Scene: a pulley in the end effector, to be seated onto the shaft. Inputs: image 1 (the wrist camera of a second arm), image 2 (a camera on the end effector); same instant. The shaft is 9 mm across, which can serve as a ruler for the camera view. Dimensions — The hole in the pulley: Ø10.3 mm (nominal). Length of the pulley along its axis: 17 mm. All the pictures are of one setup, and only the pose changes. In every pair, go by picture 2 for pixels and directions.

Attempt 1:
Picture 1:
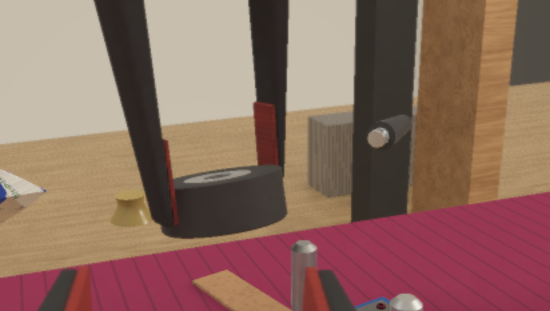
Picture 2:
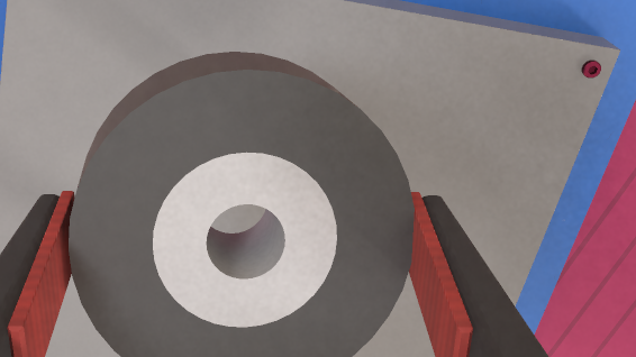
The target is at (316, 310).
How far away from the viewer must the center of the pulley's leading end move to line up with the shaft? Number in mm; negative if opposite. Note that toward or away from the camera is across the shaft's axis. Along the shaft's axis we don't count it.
27
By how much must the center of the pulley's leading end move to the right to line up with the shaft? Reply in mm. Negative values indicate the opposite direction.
10
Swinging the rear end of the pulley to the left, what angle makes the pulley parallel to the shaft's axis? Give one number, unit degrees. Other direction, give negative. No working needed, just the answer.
4

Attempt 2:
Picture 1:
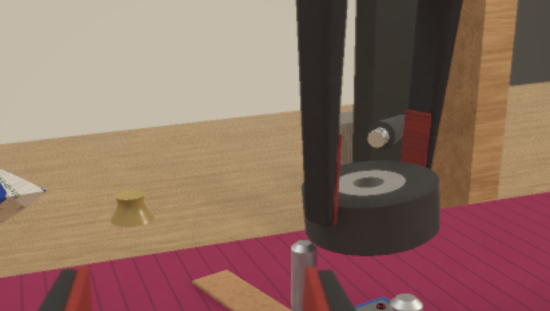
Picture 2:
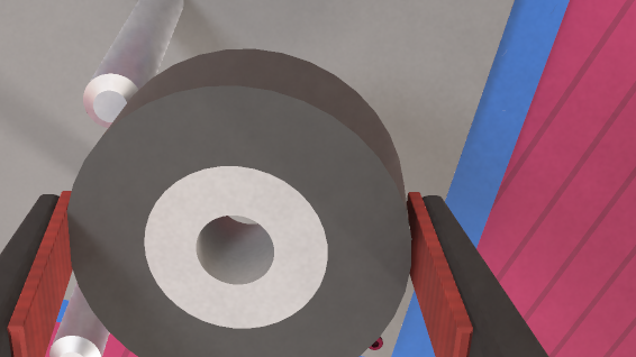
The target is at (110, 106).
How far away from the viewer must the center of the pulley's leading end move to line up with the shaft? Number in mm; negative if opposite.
-7
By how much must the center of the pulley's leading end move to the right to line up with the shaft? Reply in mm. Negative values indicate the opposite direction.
-23
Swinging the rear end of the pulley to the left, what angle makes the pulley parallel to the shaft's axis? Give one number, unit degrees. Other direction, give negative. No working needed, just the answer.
-5

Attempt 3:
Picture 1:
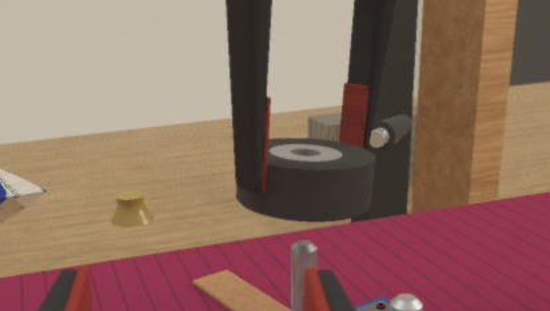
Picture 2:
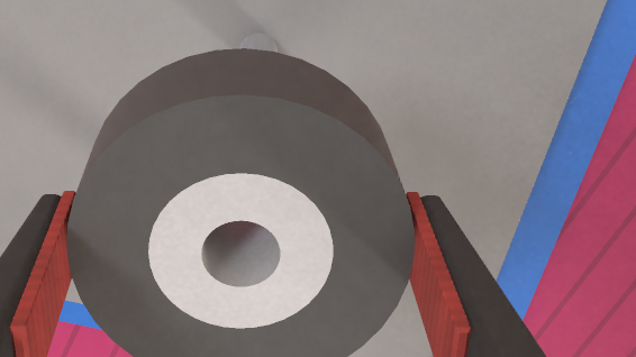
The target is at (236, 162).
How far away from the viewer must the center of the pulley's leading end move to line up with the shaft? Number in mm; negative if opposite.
3
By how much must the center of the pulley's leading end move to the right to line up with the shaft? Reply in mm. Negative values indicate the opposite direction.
-2
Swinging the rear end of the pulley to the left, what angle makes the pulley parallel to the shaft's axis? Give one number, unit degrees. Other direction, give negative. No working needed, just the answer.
5

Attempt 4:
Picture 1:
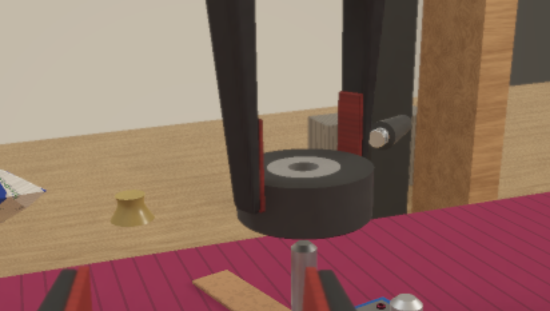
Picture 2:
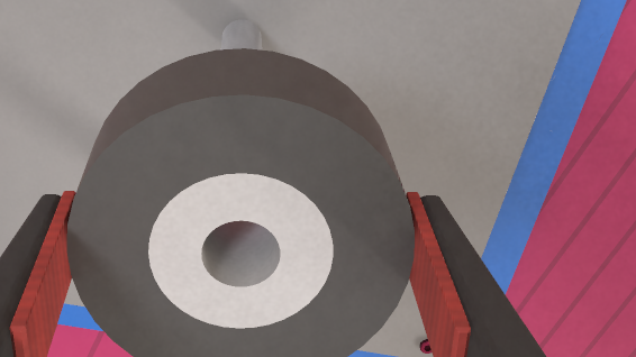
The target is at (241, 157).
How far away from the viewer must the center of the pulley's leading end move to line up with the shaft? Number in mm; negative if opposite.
0
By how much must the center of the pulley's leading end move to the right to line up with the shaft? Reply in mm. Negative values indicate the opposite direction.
0
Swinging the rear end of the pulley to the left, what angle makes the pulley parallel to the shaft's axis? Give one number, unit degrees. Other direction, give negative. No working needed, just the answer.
0

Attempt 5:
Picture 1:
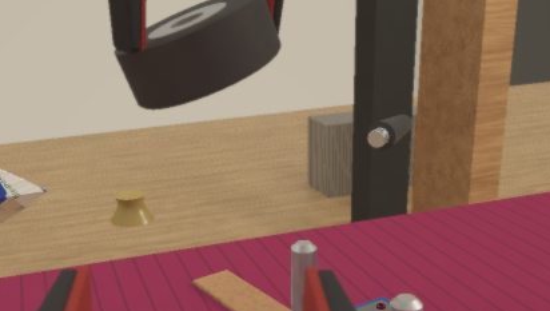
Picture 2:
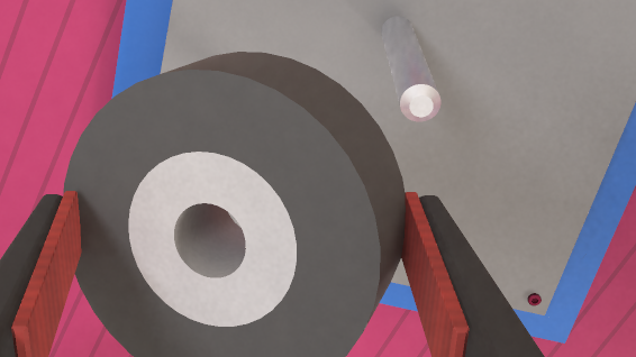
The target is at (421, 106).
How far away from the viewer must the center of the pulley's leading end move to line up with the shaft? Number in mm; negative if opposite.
12
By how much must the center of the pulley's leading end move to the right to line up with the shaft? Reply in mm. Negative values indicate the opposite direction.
31
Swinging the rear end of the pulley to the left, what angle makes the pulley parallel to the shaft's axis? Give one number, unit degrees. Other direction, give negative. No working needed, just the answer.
-16

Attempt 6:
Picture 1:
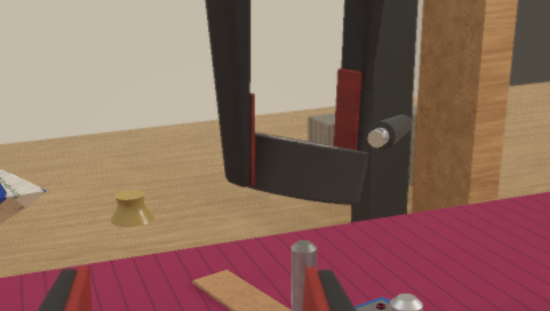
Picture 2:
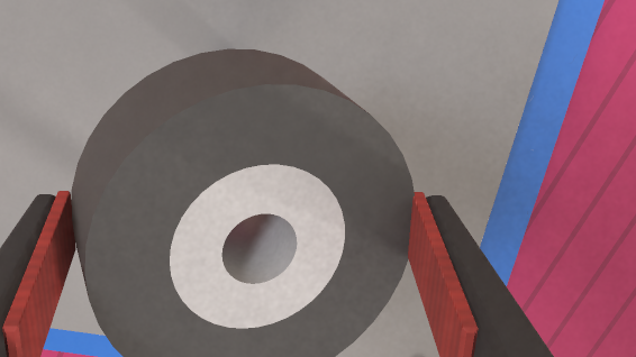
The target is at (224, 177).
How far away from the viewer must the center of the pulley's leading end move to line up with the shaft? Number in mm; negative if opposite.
6
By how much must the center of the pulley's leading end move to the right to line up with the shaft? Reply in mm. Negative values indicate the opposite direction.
0
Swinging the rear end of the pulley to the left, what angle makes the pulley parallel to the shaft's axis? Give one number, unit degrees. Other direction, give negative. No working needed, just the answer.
17
